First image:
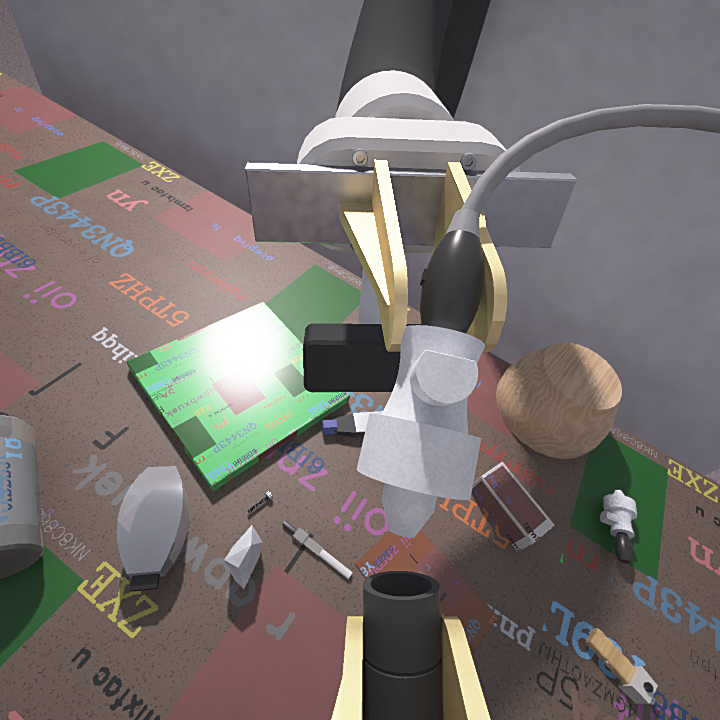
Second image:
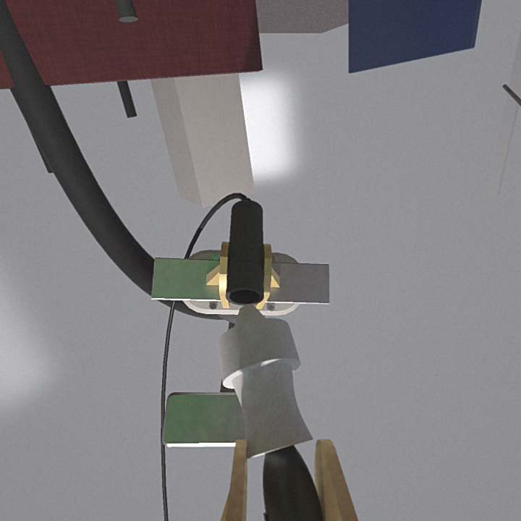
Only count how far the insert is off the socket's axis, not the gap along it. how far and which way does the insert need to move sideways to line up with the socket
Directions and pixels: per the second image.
1 mm left
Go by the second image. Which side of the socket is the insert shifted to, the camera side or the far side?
The camera side, 6 mm.
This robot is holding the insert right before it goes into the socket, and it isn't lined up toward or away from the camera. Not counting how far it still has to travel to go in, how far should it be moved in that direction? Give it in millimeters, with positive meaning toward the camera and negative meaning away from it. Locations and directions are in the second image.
-6 mm
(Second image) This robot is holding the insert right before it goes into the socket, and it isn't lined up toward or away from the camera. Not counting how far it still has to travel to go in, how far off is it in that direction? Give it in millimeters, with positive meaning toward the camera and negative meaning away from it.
+6 mm
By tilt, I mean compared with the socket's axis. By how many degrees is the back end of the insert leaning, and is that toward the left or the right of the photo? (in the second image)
13.0°, toward the right.
